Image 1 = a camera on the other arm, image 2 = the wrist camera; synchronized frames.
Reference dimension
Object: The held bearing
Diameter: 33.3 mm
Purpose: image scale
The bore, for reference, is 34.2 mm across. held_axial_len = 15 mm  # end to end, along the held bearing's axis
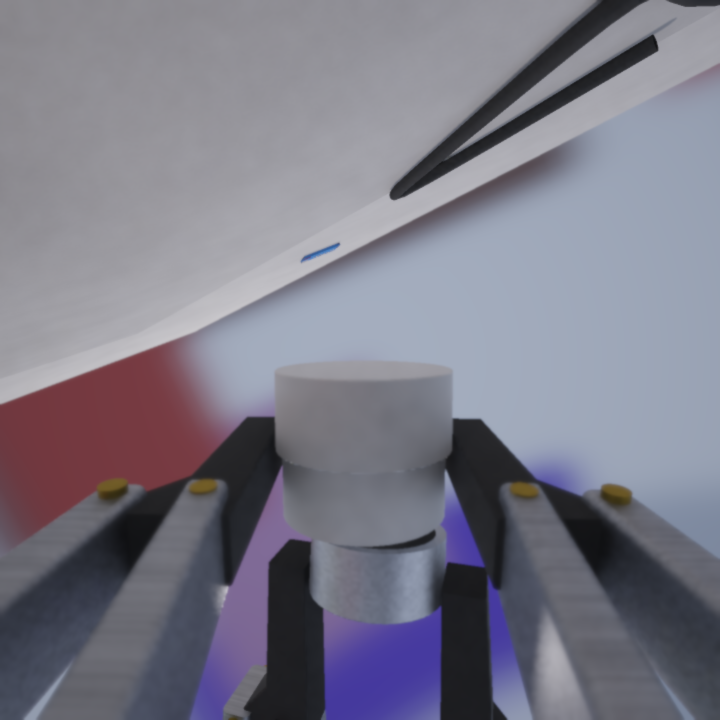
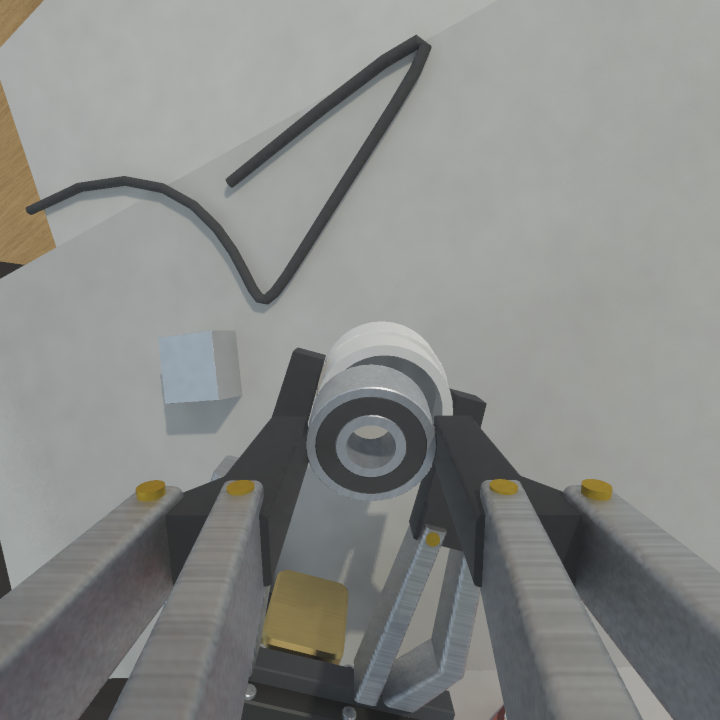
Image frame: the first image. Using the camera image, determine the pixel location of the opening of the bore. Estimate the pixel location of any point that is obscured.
(363, 507)

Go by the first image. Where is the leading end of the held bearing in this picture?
(378, 528)

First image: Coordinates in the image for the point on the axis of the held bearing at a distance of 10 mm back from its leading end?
(377, 568)

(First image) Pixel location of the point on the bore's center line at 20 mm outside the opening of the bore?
(364, 582)

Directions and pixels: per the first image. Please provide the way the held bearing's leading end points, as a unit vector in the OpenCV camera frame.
[0.04, -1.00, 0.03]

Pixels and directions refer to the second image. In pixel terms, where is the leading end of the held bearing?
(370, 419)

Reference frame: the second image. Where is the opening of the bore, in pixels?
(384, 412)

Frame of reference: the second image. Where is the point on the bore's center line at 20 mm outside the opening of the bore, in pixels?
(386, 439)

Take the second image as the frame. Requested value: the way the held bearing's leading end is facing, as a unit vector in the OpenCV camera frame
[0.01, -0.35, 0.93]

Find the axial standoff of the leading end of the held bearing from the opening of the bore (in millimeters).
5

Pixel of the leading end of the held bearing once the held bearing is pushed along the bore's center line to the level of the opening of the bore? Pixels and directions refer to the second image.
(370, 413)

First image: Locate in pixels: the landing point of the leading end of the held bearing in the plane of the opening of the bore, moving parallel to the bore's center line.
(378, 509)

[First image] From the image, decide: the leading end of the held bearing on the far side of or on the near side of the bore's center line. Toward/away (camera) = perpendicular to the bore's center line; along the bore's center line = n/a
Near side

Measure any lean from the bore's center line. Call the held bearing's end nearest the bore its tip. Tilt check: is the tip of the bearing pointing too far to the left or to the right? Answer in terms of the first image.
right

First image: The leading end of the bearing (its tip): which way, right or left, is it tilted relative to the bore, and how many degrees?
Right, 2°

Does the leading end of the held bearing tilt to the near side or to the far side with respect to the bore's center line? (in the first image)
Far side
